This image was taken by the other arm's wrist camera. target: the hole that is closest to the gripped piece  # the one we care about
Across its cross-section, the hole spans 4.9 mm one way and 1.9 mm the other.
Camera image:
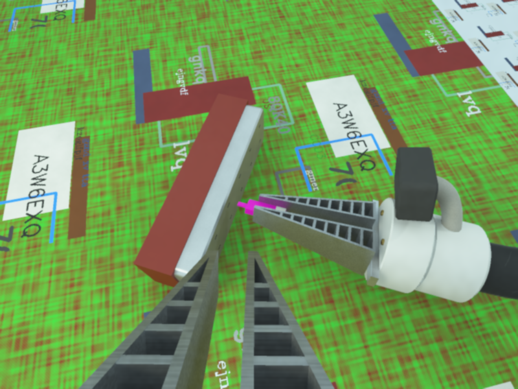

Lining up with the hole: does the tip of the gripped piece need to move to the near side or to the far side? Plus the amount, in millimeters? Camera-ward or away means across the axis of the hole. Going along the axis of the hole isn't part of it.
Unclear from this view: somewhere between 2 mm to the far side and 19 mm to the far side. A closer look or another angle would help.

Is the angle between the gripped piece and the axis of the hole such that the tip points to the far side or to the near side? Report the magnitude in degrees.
Can't tell exactly from this view: somewhere between 39° to the near side and 12° to the far side. I'd look again from closer, or from another side.

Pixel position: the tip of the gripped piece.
x=237, y=203

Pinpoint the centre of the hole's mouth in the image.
x=228, y=205

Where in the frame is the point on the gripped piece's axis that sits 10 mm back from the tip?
x=248, y=206

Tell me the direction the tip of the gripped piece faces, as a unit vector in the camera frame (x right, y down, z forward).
[-0.96, -0.25, 0.15]

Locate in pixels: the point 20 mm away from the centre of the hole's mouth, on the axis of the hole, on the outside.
x=249, y=210

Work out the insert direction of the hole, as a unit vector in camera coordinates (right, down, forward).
[-0.96, -0.25, 0.15]

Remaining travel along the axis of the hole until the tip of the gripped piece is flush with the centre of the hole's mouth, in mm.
9 mm

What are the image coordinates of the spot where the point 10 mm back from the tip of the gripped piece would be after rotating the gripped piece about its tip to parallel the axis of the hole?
x=248, y=206

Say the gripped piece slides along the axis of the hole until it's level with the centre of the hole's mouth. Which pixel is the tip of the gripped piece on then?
x=228, y=201
